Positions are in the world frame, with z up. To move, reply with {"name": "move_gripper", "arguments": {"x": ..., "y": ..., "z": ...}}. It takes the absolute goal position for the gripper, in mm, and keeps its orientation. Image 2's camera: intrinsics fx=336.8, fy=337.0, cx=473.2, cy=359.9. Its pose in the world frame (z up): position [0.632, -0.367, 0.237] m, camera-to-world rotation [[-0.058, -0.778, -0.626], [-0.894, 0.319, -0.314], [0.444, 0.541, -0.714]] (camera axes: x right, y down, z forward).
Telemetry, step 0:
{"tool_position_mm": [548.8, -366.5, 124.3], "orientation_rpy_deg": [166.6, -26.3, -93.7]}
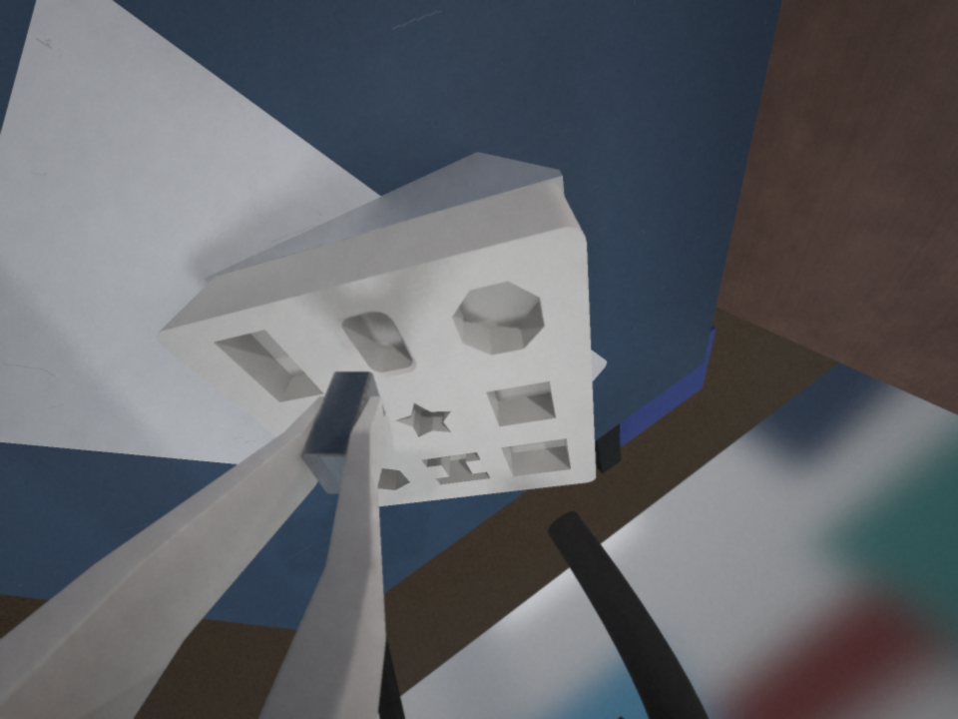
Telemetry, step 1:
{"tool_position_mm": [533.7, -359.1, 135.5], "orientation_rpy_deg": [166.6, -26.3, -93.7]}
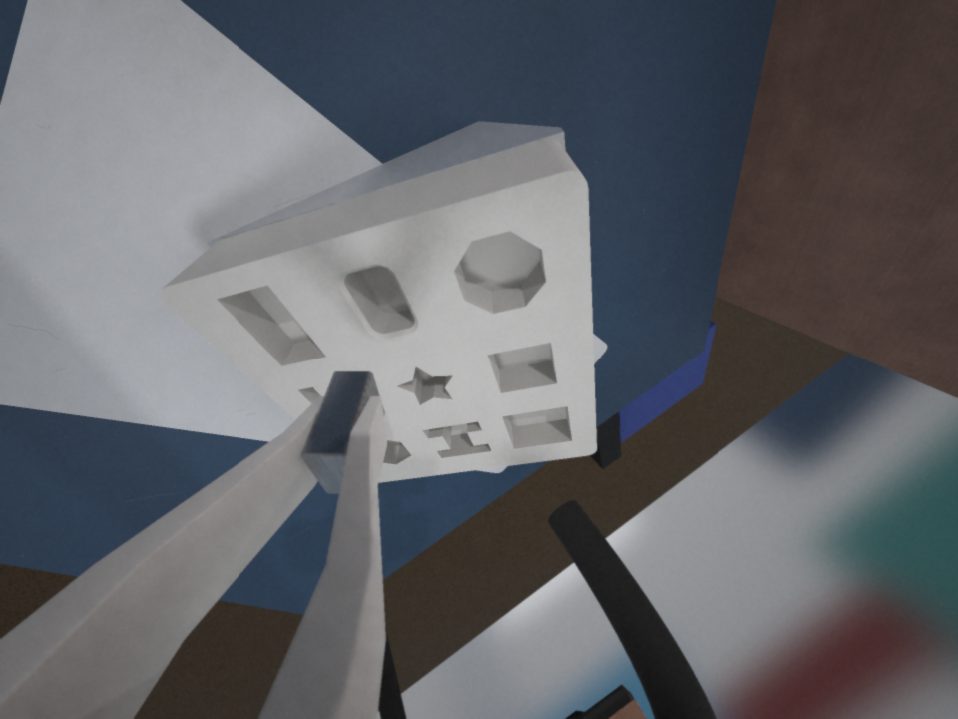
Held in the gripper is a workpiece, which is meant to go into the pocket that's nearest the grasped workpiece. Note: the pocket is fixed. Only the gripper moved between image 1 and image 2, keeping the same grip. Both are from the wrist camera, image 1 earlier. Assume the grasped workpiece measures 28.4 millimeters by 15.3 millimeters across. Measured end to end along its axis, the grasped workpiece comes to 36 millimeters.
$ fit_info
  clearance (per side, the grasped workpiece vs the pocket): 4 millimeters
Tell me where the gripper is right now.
[533.7, -359.1, 135.5]

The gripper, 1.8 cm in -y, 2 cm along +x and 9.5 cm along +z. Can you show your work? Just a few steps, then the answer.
Now at [533.7, -359.1, 135.5]
Move by [20.0, -18.0, 95.0]
x: 533.7 + 20.0 = 553.7
y: -359.1 - 18.0 = -377.1
z: 135.5 + 95.0 = 230.5
Final answer: {"name": "move_gripper", "arguments": {"x": 553.7, "y": -377.1, "z": 230.5}}
